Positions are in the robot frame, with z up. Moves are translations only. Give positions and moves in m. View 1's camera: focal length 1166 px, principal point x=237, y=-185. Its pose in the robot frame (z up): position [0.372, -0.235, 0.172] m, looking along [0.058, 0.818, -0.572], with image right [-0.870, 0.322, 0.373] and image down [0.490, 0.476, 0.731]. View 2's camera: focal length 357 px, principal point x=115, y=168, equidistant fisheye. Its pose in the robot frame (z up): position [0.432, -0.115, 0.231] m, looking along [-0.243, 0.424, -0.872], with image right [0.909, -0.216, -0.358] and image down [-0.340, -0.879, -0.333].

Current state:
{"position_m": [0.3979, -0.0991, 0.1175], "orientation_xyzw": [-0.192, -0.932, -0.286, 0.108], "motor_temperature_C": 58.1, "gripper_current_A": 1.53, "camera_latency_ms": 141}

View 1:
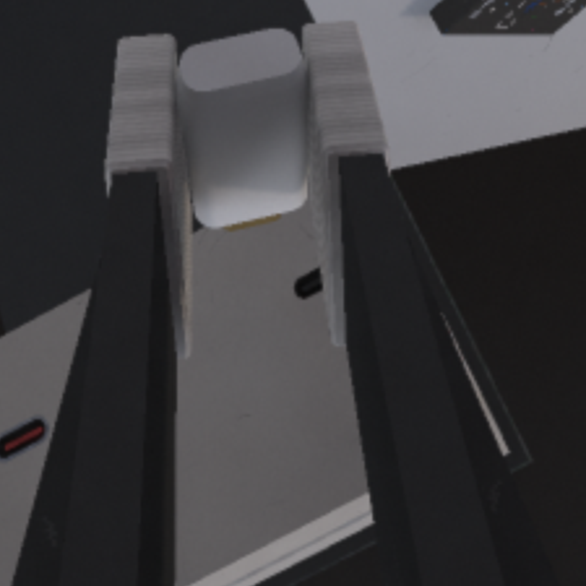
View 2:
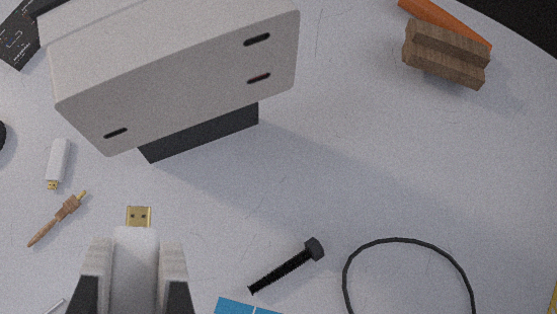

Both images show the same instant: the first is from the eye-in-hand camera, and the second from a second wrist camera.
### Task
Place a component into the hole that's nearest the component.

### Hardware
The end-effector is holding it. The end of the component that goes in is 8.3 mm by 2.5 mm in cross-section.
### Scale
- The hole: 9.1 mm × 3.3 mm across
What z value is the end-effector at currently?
0.1175
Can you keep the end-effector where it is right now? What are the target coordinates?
[0.3979, -0.0991, 0.1175]
